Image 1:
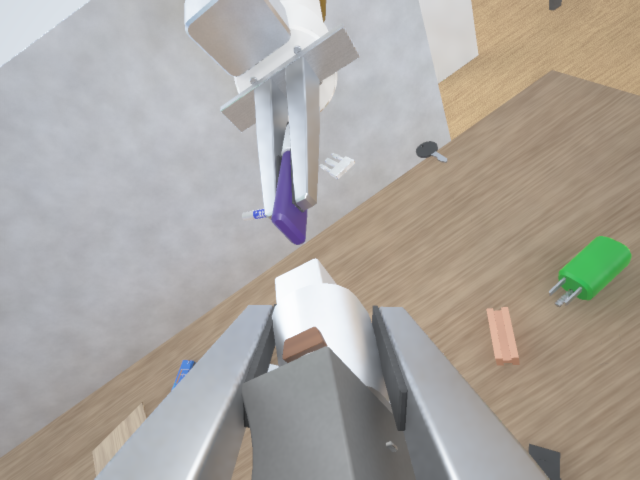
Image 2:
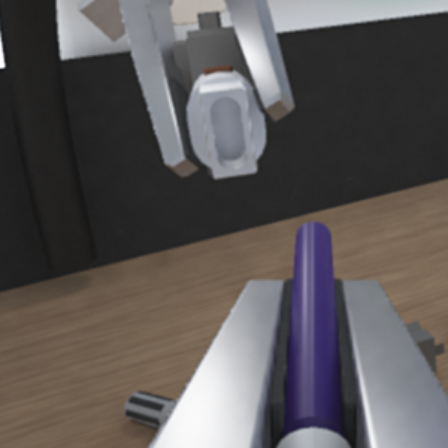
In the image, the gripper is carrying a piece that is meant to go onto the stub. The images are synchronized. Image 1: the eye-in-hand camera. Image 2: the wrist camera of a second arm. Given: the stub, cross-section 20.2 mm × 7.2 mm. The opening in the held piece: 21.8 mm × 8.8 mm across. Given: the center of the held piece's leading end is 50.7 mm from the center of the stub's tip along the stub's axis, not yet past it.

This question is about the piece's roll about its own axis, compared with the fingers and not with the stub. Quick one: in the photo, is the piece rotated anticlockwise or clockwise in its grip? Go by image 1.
It's rotated anticlockwise in its grip.

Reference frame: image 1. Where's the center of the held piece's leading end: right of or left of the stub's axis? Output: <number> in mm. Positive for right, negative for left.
12

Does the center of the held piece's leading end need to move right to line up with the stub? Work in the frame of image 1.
No

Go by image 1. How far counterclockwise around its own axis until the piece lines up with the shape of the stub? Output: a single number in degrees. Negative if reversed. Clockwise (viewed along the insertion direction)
5.0

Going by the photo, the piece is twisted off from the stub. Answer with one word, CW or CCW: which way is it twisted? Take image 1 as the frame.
CW

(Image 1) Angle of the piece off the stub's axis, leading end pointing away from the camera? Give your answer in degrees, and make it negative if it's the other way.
6.6

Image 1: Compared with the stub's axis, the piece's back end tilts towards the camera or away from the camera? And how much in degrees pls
Towards, 6.6 degrees

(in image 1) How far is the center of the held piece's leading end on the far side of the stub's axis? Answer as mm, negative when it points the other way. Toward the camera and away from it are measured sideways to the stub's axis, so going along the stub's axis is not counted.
-25

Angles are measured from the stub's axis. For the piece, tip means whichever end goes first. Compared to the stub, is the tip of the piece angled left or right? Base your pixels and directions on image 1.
Left.
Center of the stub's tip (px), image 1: [288, 232]
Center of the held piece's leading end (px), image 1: [317, 295]
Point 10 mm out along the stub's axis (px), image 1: [286, 249]
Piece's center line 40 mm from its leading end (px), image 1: [347, 444]
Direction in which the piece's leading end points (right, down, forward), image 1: [-0.15, -0.62, 0.77]
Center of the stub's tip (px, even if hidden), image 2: [313, 261]
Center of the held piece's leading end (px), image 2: [229, 134]
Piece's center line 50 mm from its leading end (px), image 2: [221, 97]
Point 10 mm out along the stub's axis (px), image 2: [313, 238]
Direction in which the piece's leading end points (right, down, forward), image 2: [0.20, 0.35, -0.92]
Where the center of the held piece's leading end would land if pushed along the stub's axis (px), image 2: [192, 207]
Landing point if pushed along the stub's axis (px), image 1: [321, 188]
